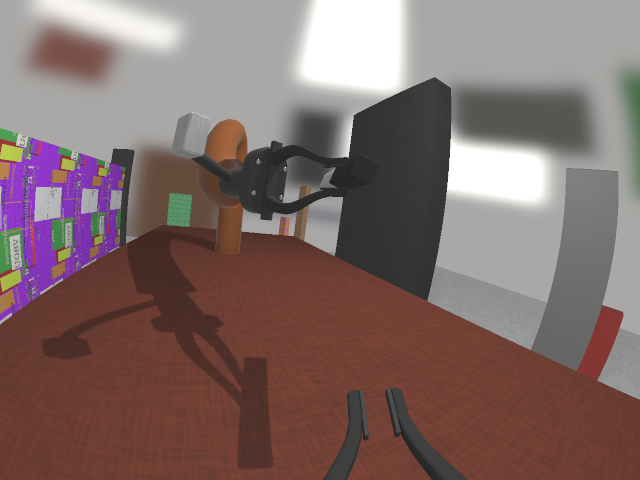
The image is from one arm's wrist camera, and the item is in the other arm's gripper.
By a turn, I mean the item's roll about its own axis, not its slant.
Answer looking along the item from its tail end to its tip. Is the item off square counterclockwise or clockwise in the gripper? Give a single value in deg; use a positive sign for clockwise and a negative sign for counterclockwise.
-18.4
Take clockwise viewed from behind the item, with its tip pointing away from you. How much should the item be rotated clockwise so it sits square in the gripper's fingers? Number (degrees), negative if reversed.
18.4
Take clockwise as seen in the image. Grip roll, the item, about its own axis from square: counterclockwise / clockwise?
Clockwise
